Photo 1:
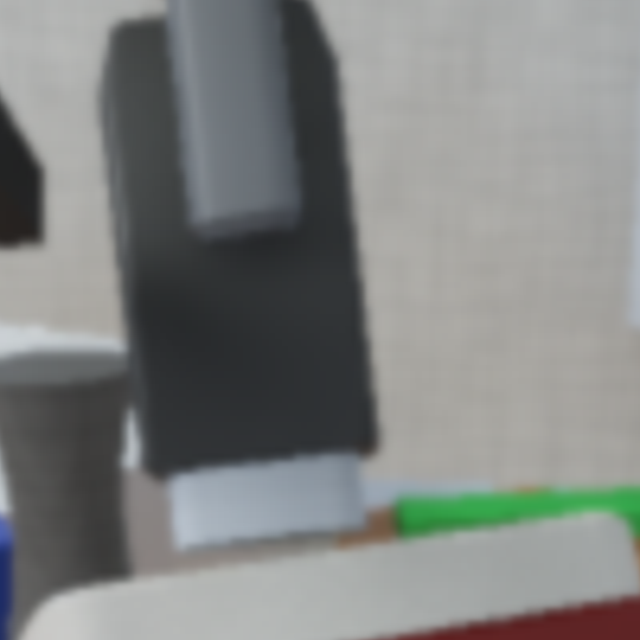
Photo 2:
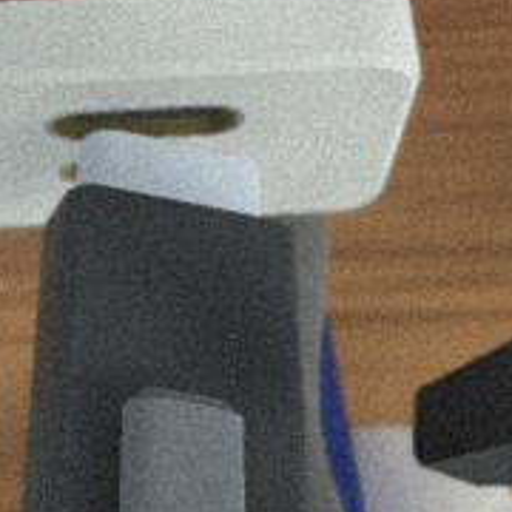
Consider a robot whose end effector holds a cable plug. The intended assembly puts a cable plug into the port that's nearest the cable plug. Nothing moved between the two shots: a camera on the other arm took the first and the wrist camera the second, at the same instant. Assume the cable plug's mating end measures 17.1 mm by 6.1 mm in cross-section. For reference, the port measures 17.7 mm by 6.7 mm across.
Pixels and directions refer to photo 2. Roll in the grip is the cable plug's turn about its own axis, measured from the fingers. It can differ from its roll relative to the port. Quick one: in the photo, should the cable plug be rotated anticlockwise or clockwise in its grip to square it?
It should be rotated clockwise in its grip.
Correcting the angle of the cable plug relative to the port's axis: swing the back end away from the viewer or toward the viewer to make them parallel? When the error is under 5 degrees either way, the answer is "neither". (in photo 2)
away
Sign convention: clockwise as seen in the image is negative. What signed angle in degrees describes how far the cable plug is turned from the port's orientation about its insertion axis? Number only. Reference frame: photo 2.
-22.4
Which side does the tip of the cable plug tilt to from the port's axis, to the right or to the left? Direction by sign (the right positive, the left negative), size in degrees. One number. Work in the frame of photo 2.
+3.4
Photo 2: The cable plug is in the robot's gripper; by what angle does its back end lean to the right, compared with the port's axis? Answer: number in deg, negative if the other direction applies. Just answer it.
-3.4
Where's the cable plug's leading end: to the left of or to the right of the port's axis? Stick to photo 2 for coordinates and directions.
right
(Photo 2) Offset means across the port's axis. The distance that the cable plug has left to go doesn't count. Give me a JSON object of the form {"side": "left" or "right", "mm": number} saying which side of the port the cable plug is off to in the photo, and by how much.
{"side": "right", "mm": 2.2}
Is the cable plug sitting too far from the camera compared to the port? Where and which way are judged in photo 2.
No
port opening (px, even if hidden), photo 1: (300, 583)
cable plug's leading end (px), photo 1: (272, 540)
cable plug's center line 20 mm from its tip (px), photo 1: (246, 316)
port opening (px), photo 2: (144, 123)
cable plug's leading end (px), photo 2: (169, 157)
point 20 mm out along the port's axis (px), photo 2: (153, 341)
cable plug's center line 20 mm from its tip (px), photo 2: (166, 373)
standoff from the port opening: 3.9 mm
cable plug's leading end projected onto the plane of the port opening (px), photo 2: (167, 117)
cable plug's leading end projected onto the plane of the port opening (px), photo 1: (281, 582)
